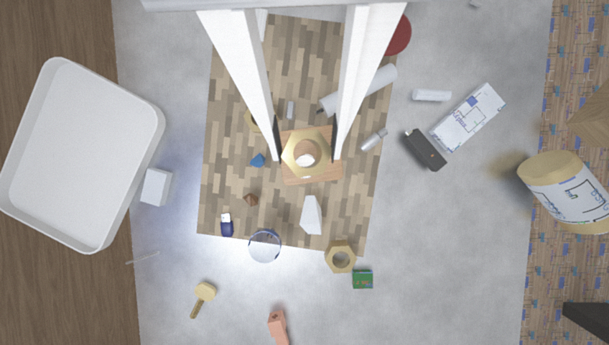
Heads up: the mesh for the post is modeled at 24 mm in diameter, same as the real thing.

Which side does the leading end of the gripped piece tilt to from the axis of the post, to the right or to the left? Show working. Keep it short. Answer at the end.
Leading end at (303, 153)
20 mm back along its center line: (307, 153)
If it were straight, that would be at (303, 153)
The difference has a component of 4.3 px to the right
At about 1.19 px/mm, that's 4.3 / 1.19 = 3.6 mm
Its tail end leans asin(3.6 / 20) = 10° that way, so its leading end points to the left
Final answer: Left
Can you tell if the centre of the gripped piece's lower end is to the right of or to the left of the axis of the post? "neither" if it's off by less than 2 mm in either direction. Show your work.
Leading end at (303, 153), post at (305, 166)
Gap along the axis ≈ 7.6 mm
Pushed straight on, it lands at (304, 153)
Its miss has a component of 1.1 px to the left
Scale that way ≈ 1.02 px/mm
Offset = 1.1 / 1.02 = 1.1 mm
Final answer: neither
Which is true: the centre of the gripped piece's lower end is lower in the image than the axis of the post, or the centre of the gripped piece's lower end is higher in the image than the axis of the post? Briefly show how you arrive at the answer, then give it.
Leading end at (303, 153), post at (305, 166)
Gap along the axis ≈ 7.6 mm
Pushed straight on, it lands at (304, 153)
Its miss has a component of 13.1 px toward the top of the picture
Scale that way ≈ 1.03 px/mm
Offset = 13.1 / 1.03 = 12.7 mm
Final answer: Higher
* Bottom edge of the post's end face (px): (305, 177)
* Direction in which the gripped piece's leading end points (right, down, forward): [-0.16, -0.09, 0.98]
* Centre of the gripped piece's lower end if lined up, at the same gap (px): (305, 167)
